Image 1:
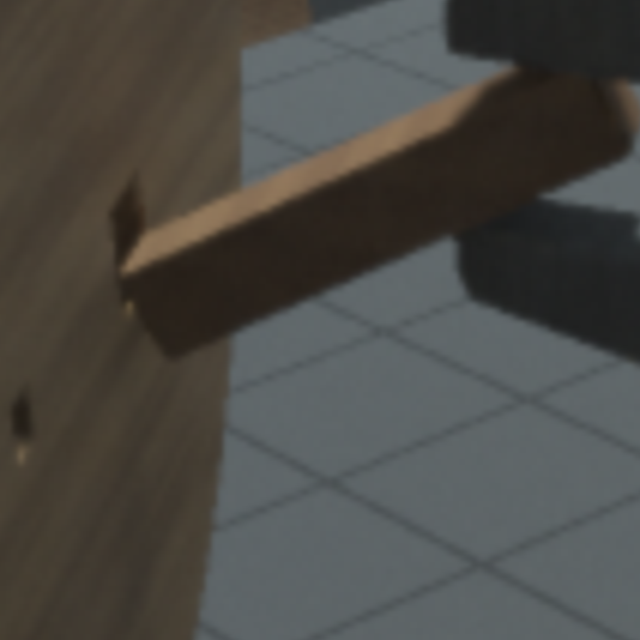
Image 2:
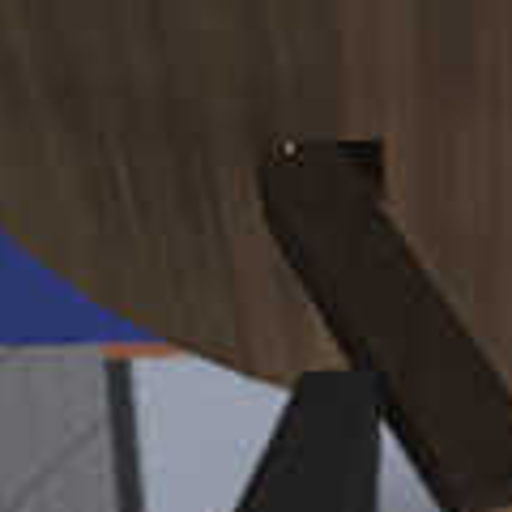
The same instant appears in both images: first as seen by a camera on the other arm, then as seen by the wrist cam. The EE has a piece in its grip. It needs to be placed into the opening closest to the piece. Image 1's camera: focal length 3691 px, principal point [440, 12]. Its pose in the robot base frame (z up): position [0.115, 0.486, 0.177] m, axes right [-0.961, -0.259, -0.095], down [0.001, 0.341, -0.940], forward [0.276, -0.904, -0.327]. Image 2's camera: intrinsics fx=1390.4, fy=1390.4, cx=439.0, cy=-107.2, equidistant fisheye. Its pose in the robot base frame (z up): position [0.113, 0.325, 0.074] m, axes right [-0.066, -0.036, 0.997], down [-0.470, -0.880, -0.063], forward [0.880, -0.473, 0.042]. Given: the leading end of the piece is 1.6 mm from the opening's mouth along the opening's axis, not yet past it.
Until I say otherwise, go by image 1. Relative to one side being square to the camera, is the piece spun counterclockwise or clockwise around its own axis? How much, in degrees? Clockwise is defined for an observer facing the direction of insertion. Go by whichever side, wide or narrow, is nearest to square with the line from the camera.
Can't tell exactly from this view: probably between 7 degrees counterclockwise and 35 degrees counterclockwise. A closer look or another angle would help.

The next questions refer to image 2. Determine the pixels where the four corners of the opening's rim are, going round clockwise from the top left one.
[292, 146], [380, 141], [385, 201], [300, 206]

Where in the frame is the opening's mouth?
[339, 174]

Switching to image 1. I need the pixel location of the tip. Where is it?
[152, 300]

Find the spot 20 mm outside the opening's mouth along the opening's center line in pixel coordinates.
[383, 238]

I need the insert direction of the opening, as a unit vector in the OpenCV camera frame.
[-0.98, 0.03, 0.19]

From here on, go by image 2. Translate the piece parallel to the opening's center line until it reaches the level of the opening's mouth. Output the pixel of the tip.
[296, 165]

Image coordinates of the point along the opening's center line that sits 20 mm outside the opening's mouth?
[344, 337]

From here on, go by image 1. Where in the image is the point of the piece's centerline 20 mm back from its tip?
[372, 200]

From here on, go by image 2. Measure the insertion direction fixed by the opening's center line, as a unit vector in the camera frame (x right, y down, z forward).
[-0.07, -0.55, 0.83]

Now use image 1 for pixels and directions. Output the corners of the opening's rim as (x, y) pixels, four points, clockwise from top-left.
[137, 174], [150, 271], [124, 315], [111, 215]

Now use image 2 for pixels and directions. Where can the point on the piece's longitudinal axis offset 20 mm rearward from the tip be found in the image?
[388, 320]

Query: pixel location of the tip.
[296, 176]

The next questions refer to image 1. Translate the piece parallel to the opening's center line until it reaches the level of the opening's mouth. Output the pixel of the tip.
[132, 300]

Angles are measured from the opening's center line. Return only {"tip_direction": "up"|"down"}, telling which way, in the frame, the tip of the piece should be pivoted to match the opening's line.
{"tip_direction": "up"}

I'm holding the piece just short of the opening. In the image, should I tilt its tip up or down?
Up

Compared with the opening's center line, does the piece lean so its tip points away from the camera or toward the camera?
Away

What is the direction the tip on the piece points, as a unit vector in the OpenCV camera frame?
[-0.86, 0.40, 0.31]

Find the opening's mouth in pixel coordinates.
[131, 244]

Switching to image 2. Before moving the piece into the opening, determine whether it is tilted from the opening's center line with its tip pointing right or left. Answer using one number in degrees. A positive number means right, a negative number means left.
-23

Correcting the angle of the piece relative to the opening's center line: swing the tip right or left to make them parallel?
Right
